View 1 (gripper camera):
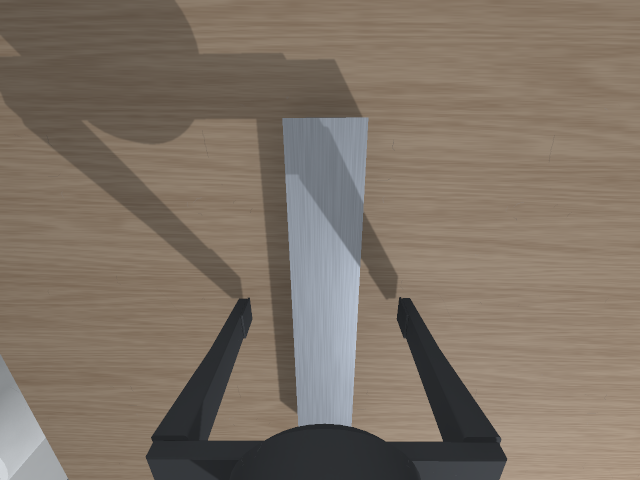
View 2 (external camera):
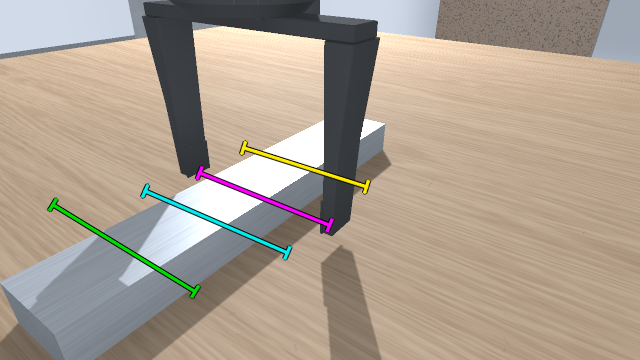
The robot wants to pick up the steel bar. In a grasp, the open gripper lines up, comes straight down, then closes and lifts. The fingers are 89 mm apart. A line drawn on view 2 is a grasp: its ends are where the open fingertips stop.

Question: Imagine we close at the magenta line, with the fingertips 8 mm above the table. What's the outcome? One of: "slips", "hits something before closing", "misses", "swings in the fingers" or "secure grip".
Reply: secure grip
